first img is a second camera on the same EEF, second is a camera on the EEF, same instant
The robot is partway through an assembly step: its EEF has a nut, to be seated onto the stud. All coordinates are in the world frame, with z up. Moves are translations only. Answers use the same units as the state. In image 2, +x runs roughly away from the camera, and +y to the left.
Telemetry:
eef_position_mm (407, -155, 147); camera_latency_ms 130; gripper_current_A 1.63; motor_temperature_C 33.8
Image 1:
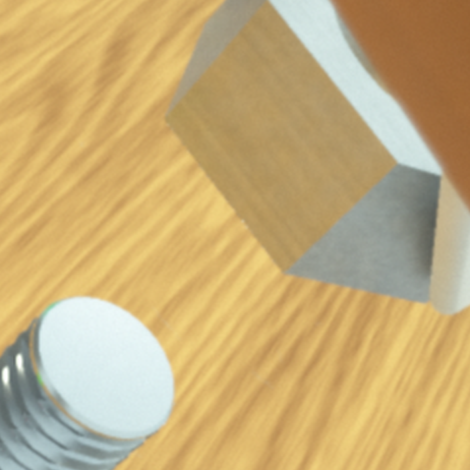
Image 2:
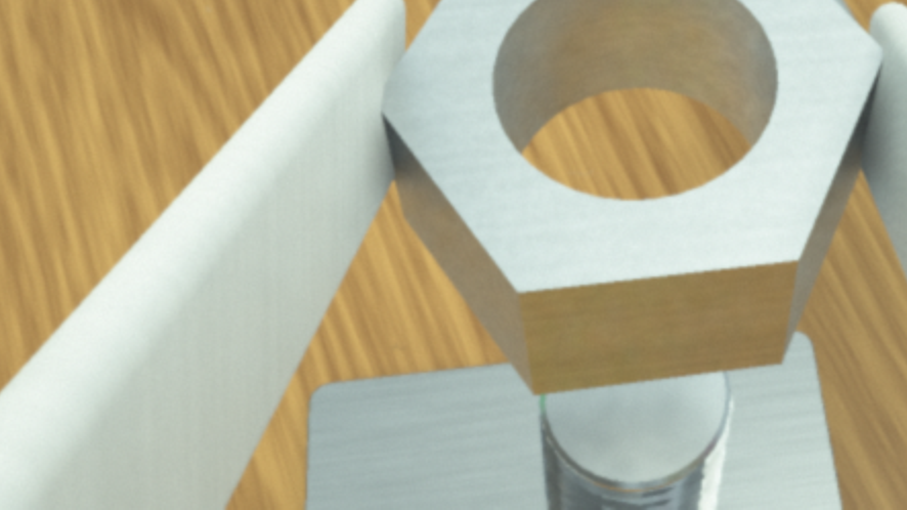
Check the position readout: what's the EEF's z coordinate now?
147 mm

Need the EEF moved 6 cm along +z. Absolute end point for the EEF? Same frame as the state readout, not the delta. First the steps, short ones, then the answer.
Now at (407, -155, 147)
Move by (0, 0, 60)
x: 407 + 0 = 407
y: -155 + 0 = -155
z: 147 + 60 = 207
Final answer: (407, -155, 207)
